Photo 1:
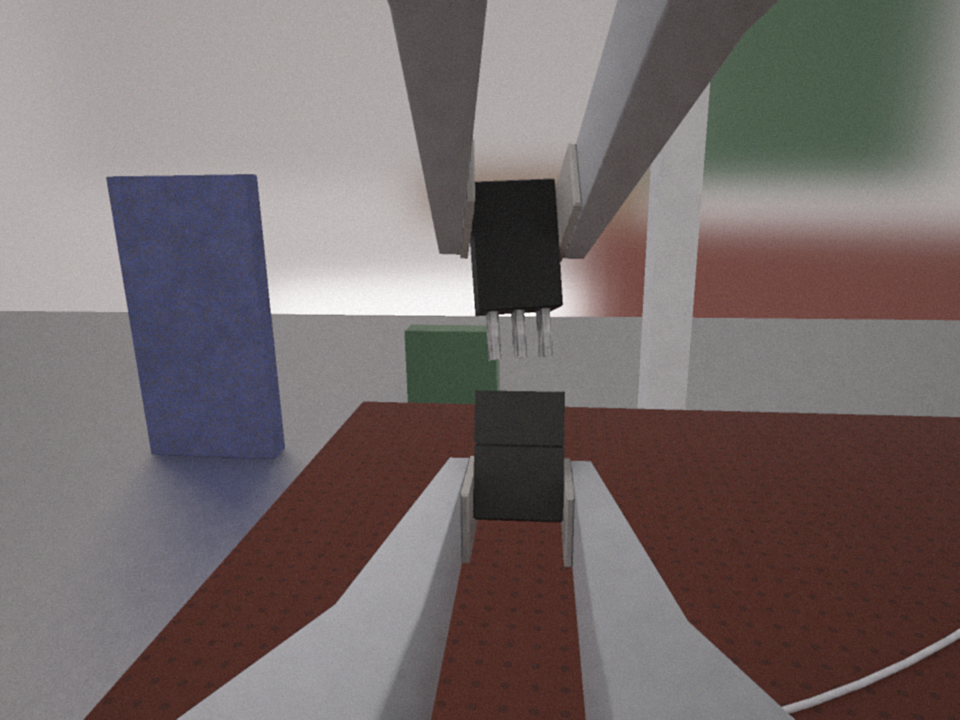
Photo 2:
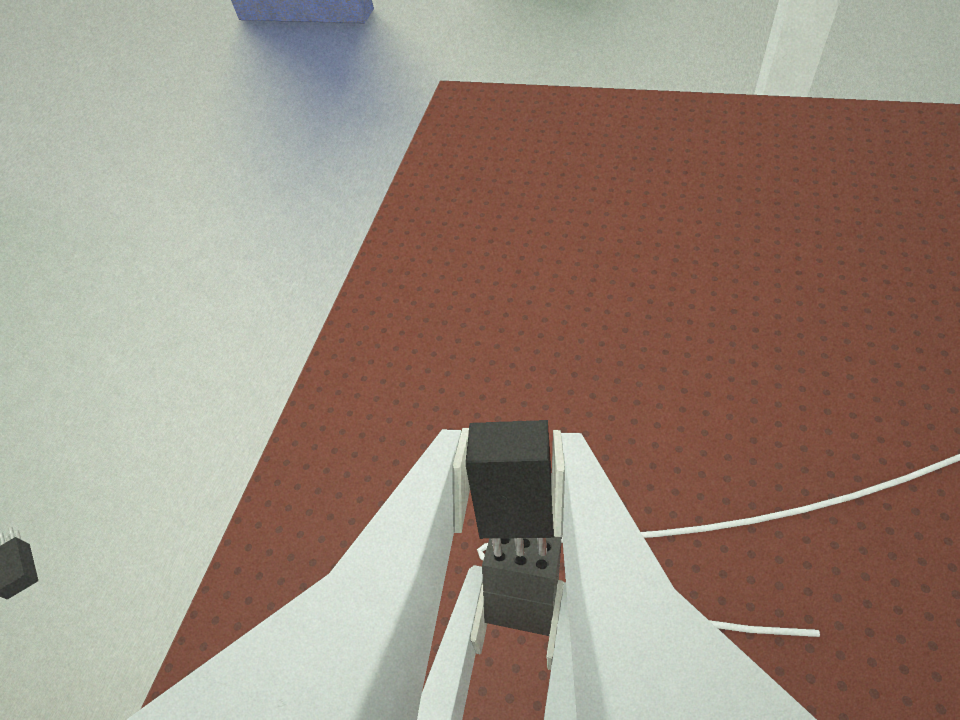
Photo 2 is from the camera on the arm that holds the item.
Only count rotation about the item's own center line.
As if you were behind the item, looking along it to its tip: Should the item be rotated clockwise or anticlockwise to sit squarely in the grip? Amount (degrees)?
0.1° clockwise
